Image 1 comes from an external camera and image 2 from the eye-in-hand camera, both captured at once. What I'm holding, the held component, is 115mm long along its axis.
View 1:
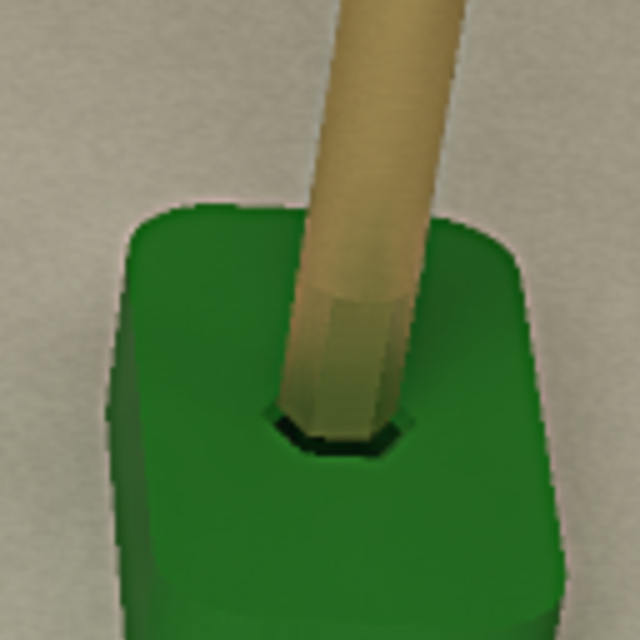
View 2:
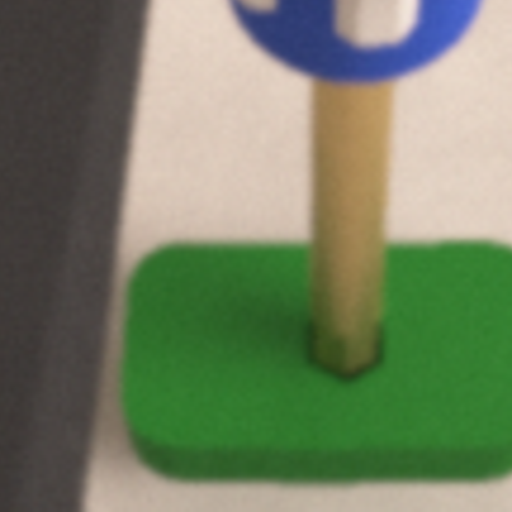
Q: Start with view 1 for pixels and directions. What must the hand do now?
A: It's lined up and straight, so push it straight in.
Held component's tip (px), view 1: [335, 415]
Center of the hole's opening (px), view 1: [339, 418]
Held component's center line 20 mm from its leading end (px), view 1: [384, 118]
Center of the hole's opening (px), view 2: [344, 344]
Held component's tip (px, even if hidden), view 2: [344, 345]
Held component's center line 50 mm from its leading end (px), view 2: [351, 107]
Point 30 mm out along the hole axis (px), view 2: [347, 215]
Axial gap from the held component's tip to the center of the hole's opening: 0.2 mm
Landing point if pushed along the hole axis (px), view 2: [344, 346]
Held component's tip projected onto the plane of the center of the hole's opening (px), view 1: [335, 417]
